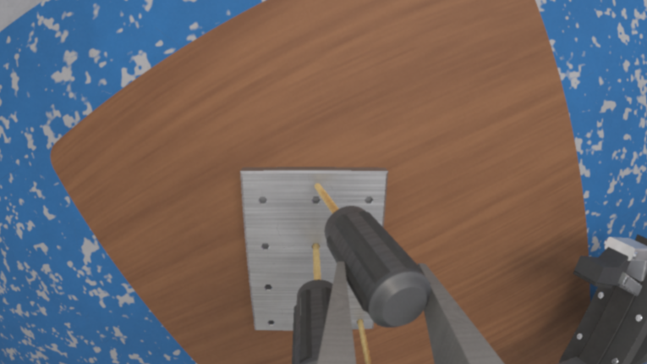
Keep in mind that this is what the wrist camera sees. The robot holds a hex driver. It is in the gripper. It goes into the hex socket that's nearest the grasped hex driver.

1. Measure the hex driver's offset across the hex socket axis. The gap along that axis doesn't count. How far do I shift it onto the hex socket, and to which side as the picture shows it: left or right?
1.2 mm to the left
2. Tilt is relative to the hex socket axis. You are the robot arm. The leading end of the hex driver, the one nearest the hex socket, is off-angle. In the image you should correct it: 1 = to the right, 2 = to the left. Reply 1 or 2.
1
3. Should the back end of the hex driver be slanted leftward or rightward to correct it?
It should be slanted leftward.
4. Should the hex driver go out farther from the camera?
Yes
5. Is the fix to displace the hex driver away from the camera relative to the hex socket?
Yes
